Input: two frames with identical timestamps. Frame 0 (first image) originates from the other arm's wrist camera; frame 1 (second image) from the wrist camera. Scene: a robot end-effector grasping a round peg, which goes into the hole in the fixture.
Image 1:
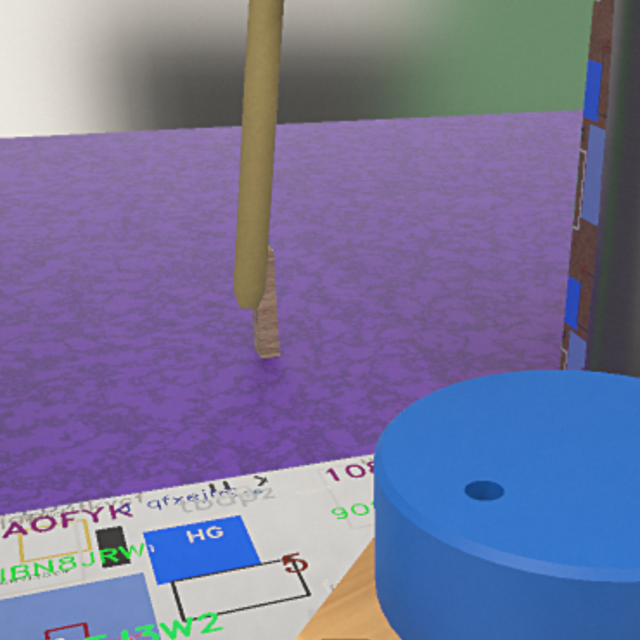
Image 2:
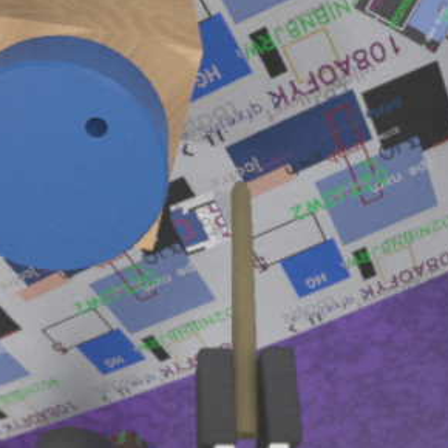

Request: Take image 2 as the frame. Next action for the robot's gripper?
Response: Swing the round peg's rear end 2.9 degrees right and 14.9 degrees to the near side, pivoting on its tip. Shift the round peg 41 mm left and 2 mm to the near side. Then guide it straight in.
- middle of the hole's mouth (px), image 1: (484, 490)
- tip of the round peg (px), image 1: (248, 307)
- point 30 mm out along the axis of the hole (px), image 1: (493, 327)
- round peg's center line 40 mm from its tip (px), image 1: (263, 47)
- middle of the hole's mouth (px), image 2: (96, 127)
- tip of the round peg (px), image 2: (240, 184)
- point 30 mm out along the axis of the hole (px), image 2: (84, 175)
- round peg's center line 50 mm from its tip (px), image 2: (244, 352)
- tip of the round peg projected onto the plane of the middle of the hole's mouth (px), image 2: (230, 137)
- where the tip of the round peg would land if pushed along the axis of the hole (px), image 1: (260, 461)
